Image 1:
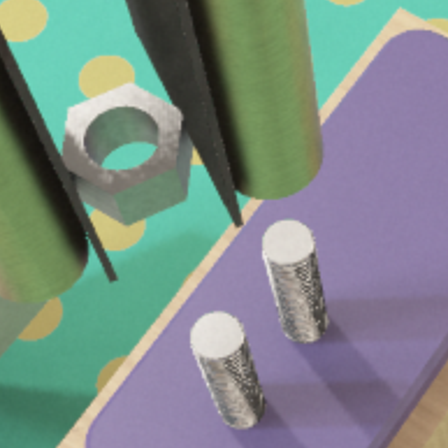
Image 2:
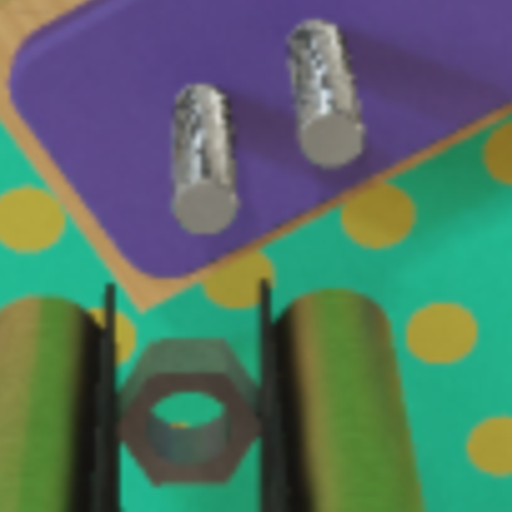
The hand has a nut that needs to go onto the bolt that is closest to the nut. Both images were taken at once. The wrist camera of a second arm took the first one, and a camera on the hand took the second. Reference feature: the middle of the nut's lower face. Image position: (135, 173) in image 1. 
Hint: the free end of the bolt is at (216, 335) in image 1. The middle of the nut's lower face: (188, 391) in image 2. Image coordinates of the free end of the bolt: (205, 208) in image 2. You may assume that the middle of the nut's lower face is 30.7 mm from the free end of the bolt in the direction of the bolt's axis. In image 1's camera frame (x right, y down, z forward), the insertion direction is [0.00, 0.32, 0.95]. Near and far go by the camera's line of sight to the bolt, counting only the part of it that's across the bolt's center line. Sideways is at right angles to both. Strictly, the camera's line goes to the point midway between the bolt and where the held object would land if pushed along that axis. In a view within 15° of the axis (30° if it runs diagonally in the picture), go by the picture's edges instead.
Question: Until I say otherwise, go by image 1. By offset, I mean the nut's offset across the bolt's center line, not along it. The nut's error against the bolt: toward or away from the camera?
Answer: Away
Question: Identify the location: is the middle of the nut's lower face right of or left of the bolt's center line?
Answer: left
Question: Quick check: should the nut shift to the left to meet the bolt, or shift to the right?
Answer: It should shift to the right.
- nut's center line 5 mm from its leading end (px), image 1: (121, 138)
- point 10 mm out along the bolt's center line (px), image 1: (201, 292)
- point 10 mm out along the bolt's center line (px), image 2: (207, 266)
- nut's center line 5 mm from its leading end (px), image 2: (188, 428)
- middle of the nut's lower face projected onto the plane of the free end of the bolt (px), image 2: (186, 192)
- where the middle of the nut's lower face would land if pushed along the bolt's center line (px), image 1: (195, 328)
